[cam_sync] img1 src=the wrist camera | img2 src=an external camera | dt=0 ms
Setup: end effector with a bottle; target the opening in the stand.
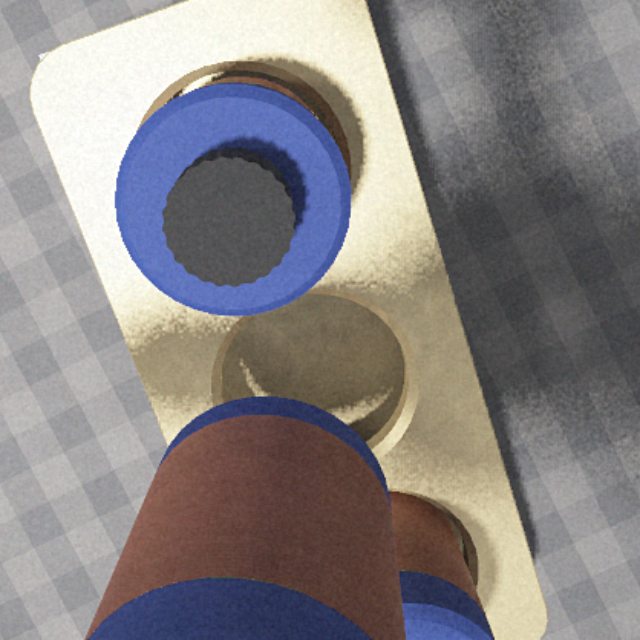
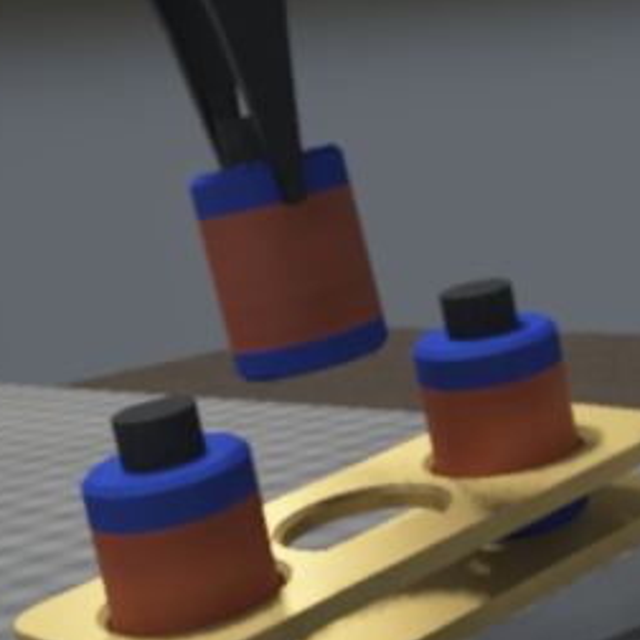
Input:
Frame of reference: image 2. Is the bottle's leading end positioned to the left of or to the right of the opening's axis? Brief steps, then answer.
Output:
Leading end at [315, 362], opening at [362, 515]
Gap along the axis ≈ 39.9 mm
Pushed straight in, it lands at [345, 507]
Its miss has a component of 14.4 px left
Scale that way ≈ 3.9 px/mm
Offset = 14.4 / 3.9 = 3.7 mm
=> left
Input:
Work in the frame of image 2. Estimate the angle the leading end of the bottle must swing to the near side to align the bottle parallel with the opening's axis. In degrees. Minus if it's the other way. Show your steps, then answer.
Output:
If it were straight, the bottle would be seen about 77° from end-on
It's seen about 82° from end-on
Its tail end leans 82 - 77 = 5° to the far side, so its leading end points to the near side
=> -5
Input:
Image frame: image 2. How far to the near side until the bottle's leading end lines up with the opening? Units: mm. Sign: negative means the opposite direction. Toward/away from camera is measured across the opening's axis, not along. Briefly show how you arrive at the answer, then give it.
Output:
Image 2: leading end at [315, 362], opening at [362, 515]
Image 1: leading end at [271, 497], opening at [315, 387]
Let g be the gap along the axis, d the offset away from image 2's camera, and s the offset to the right in image 2
s ≈ -3.7 mm
In image 2 it looks 40.8 mm out along the axis: 0.95 g + 0.31 d = 40.8
In image 1 it looks -10.0 mm across the axis (right is positive): -0.91 d + 0.42 s = -10.0
Solving: g = 39.9 mm, d = 9.3 mm
=> 9.3
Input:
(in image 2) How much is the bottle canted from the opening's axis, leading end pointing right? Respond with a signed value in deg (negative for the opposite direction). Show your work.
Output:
Leading end at [315, 362]
50 mm back along its center line: [267, 174]
If it were straight, that would be at [275, 173]
The difference has a component of 8.3 px left
At about 3.96 px/mm, that's 8.3 / 3.96 = 2.1 mm
Its tail end leans asin(2.1 / 50) = 2° that way, so its leading end points right
=> 2
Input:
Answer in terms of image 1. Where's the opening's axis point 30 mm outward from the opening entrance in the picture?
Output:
[325, 460]
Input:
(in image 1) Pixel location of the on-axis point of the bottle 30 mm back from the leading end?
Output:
[251, 637]
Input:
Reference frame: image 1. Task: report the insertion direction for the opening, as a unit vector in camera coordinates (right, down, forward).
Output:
[0.00, -0.21, 0.98]
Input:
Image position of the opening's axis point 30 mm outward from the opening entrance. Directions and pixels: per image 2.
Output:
[338, 404]
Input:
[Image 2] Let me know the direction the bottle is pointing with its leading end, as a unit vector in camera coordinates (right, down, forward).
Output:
[0.24, 0.97, 0.07]
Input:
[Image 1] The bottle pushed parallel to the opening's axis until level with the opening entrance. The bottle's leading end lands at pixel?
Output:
[271, 391]
